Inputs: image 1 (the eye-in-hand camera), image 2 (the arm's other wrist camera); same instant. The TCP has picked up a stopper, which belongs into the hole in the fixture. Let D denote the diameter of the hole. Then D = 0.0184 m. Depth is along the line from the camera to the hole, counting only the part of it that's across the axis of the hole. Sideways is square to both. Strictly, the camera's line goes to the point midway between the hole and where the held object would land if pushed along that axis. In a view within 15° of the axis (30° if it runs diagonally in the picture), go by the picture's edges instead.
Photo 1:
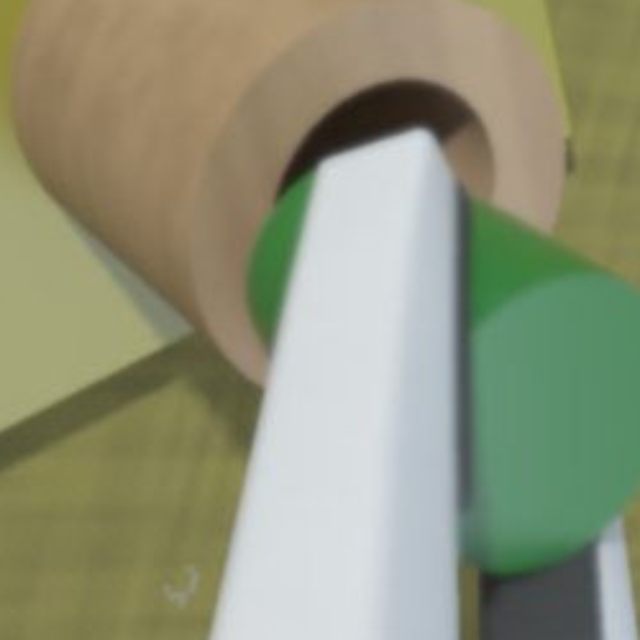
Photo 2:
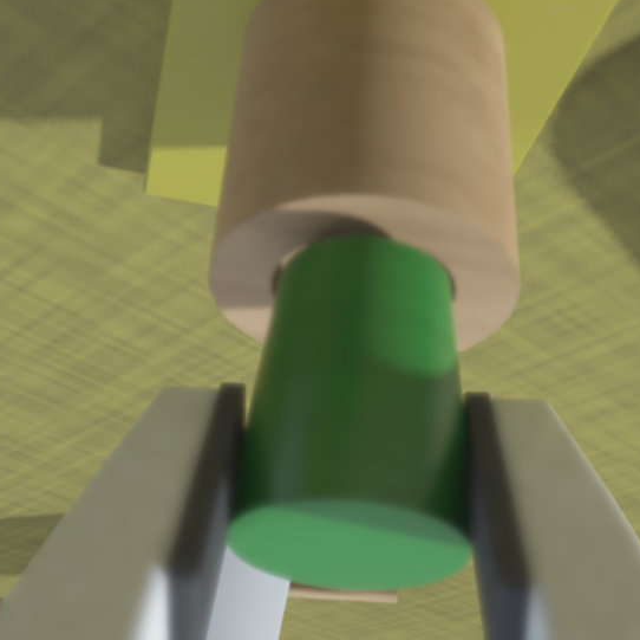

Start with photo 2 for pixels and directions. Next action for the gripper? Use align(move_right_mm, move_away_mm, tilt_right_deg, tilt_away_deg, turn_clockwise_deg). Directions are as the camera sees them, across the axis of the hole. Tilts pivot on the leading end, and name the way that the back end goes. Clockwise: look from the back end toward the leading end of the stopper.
align(-0.2, 5.3, 1, 0, 0)

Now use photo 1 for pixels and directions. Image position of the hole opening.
(386, 202)

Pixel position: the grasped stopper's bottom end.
(348, 262)

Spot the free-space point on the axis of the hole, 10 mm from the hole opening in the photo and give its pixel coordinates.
(462, 255)

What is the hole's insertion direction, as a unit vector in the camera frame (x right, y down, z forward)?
[-0.53, -0.22, 0.82]

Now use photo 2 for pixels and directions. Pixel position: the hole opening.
(363, 290)

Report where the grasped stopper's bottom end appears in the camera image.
(364, 286)

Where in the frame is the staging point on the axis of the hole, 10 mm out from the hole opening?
(359, 381)

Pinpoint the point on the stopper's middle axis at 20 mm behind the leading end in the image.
(351, 492)

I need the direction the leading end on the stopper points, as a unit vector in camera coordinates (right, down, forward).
[0.06, -0.78, 0.63]

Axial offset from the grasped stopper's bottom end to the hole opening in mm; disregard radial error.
2.9 mm

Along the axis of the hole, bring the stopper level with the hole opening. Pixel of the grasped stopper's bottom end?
(365, 260)

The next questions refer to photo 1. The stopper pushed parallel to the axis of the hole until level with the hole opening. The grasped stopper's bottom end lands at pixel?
(327, 247)

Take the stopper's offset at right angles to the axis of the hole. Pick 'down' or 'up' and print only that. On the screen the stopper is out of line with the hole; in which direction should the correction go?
up

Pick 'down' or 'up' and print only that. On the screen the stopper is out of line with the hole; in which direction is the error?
down
